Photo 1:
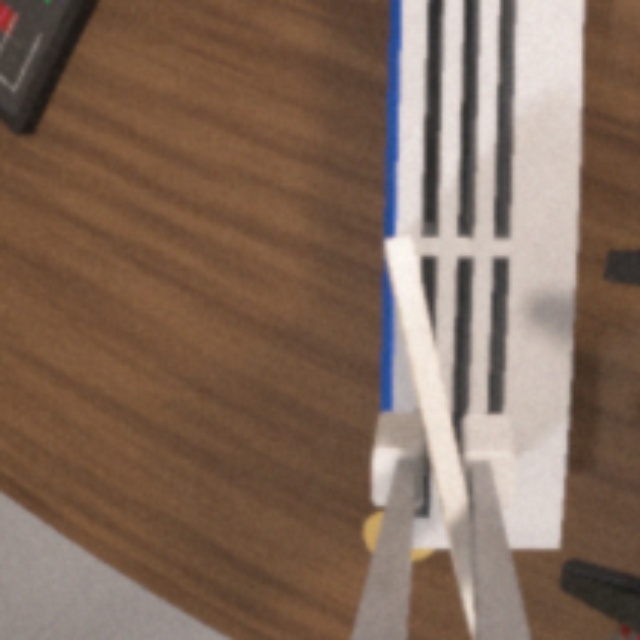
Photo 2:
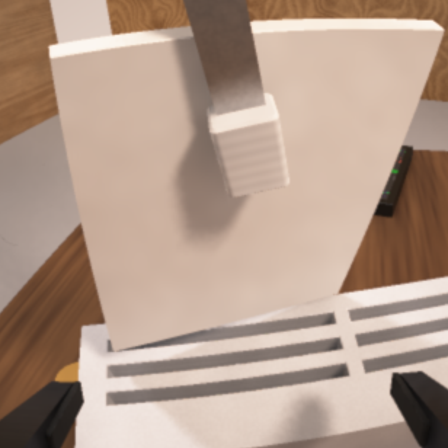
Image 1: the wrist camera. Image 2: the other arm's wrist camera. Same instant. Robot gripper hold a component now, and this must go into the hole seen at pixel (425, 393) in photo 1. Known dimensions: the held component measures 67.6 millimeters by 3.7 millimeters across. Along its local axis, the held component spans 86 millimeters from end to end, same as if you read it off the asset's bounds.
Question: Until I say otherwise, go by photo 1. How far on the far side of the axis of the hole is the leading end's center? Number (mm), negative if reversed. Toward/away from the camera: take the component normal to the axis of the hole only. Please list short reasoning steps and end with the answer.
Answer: Photo 1: leading end at (421, 387), hole at (425, 393)
Photo 2: leading end at (230, 317), hole at (220, 333)
Let g be the gap along the axis, d the offset away from photo 1's camera, and s the offset to the right in photo 1
s ≈ -0.9 mm
In photo 1 it looks -1.4 mm out along the axis: 0.29 g + 0.96 d + 0.01 s = -1.4
In photo 2 it looks 4.0 mm out along the axis: 0.5 g + 0.02 d - 0.86 s = 4.0
Solving: g = 6.6 mm, d = -3.4 mm
Final answer: -3.4

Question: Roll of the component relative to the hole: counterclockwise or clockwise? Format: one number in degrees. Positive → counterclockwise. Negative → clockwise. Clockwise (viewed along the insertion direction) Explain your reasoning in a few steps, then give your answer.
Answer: Across its leading end, its midline runs from (414, 389) to (429, 386)
Matched to the hole, that would run from (413, 387) to (429, 387)
So it's rolled about 13° counterclockwise
Final answer: 13

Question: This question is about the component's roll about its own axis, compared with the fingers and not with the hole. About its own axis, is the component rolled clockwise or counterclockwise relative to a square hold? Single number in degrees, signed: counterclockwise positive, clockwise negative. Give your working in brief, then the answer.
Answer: Across its leading end, its midline runs from (414, 389) to (429, 386)
Square in the fingers, that would run from (413, 387) to (429, 387)
So it's rolled about 14° counterclockwise
Final answer: 14

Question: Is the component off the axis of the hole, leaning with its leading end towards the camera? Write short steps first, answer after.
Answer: Leading end at (421, 387)
50 mm back along its center line: (433, 423)
If it were straight, that would be at (422, 463)
The difference has a component of 38.0 px towards the camera
At about 5.06 px/mm, that's 38.0 / 5.06 = 7.5 mm
Its rear end leans asin(7.5 / 50) = 9° that way, so its leading end points away from the camera
Final answer: no

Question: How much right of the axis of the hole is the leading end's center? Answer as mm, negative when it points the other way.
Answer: -0.9

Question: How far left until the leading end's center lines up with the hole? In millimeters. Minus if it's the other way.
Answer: -0.9
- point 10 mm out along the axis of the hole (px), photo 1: (425, 405)
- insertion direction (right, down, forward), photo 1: [-0.01, 0.02, 1.00]
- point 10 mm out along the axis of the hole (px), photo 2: (217, 315)
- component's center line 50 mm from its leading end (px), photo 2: (250, 189)
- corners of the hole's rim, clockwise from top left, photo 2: (107, 339), (333, 311), (336, 323), (107, 351)
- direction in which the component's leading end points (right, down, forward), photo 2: [-0.07, 0.63, 0.78]
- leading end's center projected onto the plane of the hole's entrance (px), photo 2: (231, 328)
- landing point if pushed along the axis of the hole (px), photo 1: (421, 380)

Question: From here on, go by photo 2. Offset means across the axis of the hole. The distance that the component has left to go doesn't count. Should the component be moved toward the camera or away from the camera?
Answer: toward the camera

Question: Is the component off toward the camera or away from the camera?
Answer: away from the camera
